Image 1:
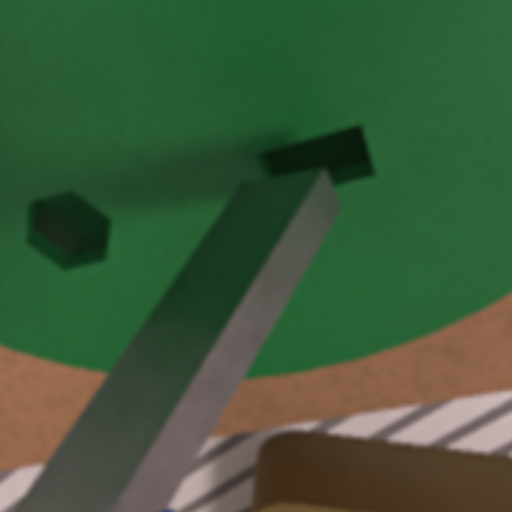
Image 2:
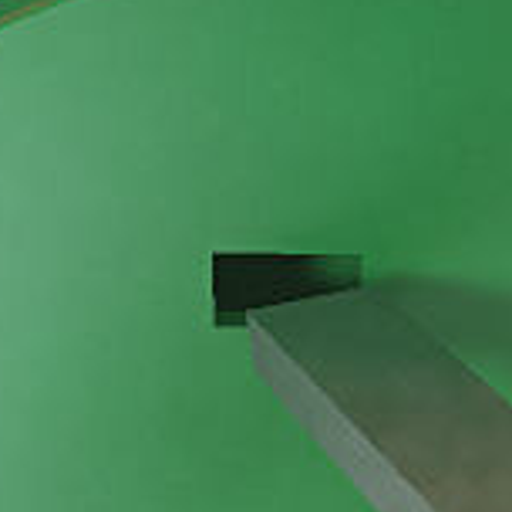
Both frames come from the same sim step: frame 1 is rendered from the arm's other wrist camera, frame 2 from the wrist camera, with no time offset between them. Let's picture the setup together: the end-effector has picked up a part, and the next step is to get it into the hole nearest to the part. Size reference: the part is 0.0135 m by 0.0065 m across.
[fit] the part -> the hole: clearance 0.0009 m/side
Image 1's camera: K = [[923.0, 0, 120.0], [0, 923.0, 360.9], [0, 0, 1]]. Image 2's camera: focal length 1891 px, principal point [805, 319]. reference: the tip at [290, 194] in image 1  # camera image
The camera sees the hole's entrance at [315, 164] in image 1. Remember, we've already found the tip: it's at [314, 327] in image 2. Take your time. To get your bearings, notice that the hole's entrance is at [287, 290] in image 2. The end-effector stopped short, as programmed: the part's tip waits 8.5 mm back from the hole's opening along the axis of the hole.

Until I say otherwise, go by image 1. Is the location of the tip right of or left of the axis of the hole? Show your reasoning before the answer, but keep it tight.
Tip at [290, 194], hole at [315, 164]
Gap along the axis ≈ 8.5 mm
Pushed straight in, it lands at [294, 165]
Its miss has a component of 21.4 px left
Scale that way ≈ 6.93 px/mm
Offset = 21.4 / 6.93 = 3.1 mm
So: left
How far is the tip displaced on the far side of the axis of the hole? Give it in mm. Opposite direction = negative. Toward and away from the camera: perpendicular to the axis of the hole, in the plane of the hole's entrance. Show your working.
Image 1: tip at [290, 194], hole at [315, 164]
Image 2: tip at [314, 327], hole at [287, 290]
Let g be the gap along the axis, d the offset away from image 1's camera, and s the offset to the right in image 1
s ≈ -3.1 mm
In image 1 it looks 4.3 mm out along the axis: 0.47 g + 0.88 d + 0.02 s = 4.3
In image 2 it looks 3.5 mm out along the axis: 0.36 g - 0.9 d - 0.25 s = 3.5
Solving: g = 8.5 mm, d = 0.4 mm
So: 0.4
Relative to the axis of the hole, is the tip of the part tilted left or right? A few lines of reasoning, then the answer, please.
Tip at [290, 194]
50 mm back along its center line: [120, 462]
If it were straight, that would be at [259, 447]
The difference has a component of 142.9 px left
At about 9.47 px/mm, that's 142.9 / 9.47 = 15.1 mm
Its tail end leans asin(15.1 / 50) = 18° that way, so its tip points right
So: right
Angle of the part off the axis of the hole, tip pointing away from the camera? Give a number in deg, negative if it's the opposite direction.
-10
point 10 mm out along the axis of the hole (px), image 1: [312, 199]
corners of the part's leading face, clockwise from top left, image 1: [241, 182], [324, 167], [342, 207], [259, 219]
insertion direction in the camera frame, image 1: [0.20, -0.64, 0.74]
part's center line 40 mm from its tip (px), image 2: [463, 475]
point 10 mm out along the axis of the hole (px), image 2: [284, 325]
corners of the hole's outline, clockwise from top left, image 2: [212, 252], [361, 254], [360, 327], [213, 326]
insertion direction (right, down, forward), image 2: [-0.21, -0.37, 0.90]
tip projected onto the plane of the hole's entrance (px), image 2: [316, 297]
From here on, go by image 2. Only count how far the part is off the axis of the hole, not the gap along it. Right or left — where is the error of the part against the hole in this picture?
Right
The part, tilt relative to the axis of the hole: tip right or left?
left
